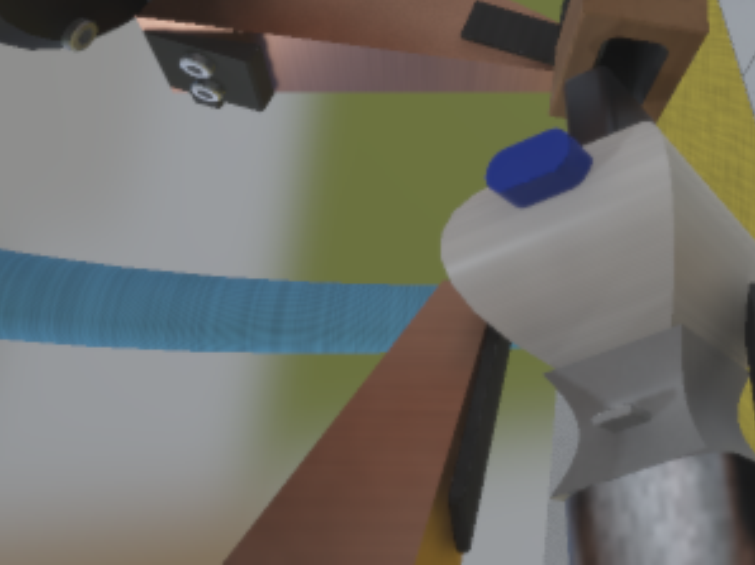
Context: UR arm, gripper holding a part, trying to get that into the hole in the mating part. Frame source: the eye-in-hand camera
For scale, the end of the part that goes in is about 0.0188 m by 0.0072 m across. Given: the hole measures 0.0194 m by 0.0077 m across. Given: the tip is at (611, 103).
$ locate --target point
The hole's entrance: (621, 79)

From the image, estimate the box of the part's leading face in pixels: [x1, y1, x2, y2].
[561, 63, 655, 139]
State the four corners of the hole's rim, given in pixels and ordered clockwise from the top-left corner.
(610, 39), (664, 48), (631, 113), (583, 107)
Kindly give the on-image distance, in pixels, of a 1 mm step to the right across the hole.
6.7
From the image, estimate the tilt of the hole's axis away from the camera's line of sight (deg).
58.6
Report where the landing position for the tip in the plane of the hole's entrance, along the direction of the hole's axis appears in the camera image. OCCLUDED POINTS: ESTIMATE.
(612, 84)
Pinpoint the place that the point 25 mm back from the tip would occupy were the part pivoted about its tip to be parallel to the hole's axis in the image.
(601, 284)
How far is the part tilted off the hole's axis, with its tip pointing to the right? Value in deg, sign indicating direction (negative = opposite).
-10.3
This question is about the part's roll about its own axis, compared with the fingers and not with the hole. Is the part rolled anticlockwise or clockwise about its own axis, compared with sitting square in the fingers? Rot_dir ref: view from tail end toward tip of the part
Anticlockwise
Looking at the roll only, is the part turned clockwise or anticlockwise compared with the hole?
Anticlockwise
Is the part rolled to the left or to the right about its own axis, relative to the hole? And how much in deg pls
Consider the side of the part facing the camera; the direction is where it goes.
38.8° left
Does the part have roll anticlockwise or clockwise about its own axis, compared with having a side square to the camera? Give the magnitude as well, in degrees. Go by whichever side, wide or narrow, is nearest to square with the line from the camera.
20.9° anticlockwise
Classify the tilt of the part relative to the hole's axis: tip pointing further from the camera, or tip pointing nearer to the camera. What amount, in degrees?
6.6° further
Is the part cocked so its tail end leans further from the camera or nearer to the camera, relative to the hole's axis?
Nearer
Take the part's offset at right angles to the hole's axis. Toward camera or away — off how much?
1.6 mm away from the camera.
